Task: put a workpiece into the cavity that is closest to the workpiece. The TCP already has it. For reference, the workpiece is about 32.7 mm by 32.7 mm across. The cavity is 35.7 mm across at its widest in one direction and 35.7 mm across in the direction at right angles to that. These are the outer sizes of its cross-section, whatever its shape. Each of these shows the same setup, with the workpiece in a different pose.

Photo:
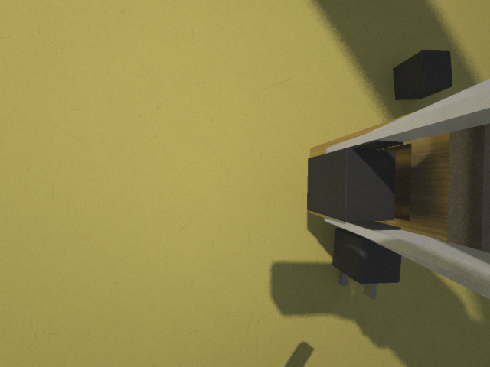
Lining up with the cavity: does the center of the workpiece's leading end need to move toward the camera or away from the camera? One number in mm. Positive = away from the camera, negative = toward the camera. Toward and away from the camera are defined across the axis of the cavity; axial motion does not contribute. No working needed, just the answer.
-1.8

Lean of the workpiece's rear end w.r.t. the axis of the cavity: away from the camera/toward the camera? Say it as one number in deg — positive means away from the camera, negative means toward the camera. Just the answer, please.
0.9

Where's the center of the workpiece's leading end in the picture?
(365, 185)

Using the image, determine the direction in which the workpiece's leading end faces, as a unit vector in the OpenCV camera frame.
[0.98, 0.02, 0.17]

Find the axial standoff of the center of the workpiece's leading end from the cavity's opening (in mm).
3.9 mm

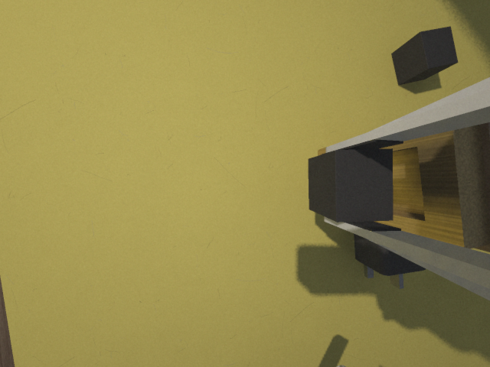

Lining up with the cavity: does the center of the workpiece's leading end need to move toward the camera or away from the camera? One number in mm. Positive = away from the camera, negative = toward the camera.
3.4

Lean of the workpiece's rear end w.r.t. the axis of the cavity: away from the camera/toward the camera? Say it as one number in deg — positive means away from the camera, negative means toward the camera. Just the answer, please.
6.0

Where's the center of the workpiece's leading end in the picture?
(367, 183)

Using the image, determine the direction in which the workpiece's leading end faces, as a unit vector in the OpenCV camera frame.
[1.00, -0.03, 0.01]

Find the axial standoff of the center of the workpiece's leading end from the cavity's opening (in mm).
14.6 mm

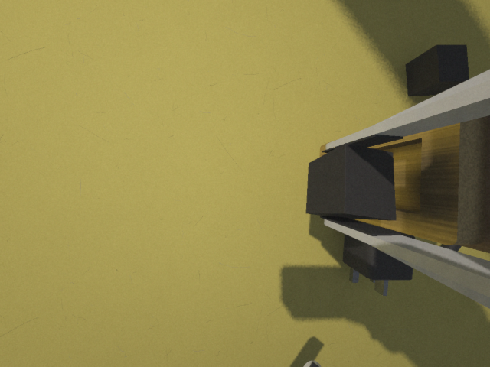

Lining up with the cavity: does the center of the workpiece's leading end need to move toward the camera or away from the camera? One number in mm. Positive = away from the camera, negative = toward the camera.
-0.3

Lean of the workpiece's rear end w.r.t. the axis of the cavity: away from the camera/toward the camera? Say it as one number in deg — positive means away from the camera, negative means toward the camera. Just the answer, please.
-0.1

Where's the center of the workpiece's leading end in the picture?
(365, 190)

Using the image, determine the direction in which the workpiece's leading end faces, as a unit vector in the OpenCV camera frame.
[0.98, 0.15, 0.14]

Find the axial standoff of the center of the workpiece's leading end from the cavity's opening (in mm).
11.5 mm

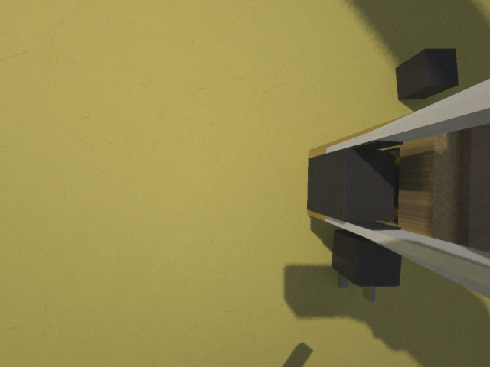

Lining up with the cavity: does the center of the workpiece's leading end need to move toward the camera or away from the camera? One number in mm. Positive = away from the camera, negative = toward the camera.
0.0

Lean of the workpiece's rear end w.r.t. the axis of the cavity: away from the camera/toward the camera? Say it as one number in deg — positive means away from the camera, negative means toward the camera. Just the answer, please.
0.0

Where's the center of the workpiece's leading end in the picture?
(365, 185)

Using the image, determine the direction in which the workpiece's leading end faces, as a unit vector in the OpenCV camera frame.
[0.99, 0.02, 0.14]

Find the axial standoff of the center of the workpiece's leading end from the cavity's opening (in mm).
0.1 mm

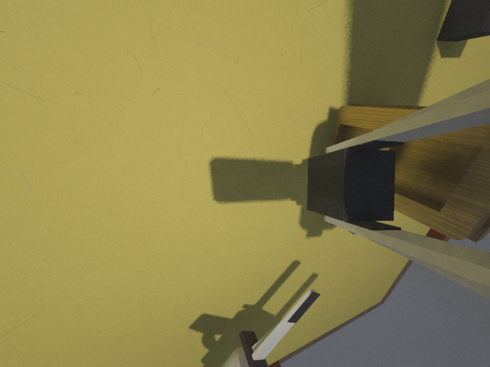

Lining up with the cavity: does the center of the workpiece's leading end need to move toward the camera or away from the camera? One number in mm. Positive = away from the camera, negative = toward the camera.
-8.7

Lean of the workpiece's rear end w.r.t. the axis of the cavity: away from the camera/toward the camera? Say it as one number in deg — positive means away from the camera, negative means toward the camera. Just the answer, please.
12.1

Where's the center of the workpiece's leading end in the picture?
(365, 185)

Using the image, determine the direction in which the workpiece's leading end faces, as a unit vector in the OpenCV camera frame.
[0.99, 0.02, 0.14]

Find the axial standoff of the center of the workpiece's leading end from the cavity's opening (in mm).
32.8 mm

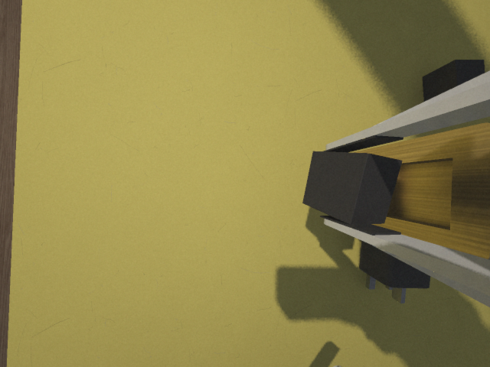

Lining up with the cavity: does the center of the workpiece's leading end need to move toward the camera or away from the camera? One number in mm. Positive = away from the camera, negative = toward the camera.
-2.9

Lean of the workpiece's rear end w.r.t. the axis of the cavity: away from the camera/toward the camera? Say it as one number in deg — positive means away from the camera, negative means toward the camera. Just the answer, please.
-15.1

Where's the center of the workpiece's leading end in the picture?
(361, 186)

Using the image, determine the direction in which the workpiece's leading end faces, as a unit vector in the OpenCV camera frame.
[0.92, 0.07, 0.39]

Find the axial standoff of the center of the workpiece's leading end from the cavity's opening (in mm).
30.7 mm

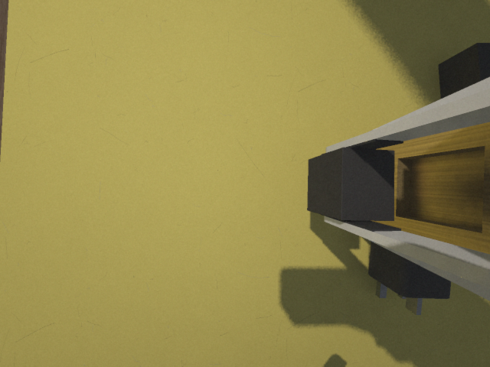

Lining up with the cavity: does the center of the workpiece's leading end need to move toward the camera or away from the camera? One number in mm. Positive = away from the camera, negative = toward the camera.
-10.7

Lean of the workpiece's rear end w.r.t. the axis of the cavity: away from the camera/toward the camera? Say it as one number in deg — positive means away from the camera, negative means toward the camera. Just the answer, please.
0.0

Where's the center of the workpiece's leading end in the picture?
(366, 186)

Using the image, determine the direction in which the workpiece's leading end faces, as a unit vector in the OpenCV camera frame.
[0.99, 0.04, 0.11]

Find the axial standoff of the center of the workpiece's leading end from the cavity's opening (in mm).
26.8 mm

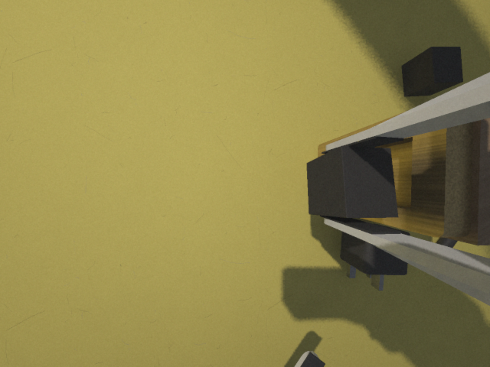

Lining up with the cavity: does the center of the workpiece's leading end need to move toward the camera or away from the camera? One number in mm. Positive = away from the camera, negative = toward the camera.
4.2

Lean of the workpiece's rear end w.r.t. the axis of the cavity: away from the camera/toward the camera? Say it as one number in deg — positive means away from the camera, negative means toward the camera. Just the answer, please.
0.0

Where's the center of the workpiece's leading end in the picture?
(365, 185)

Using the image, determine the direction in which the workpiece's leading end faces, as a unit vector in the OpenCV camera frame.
[0.99, 0.02, 0.14]

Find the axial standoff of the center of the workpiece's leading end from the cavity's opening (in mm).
12.0 mm
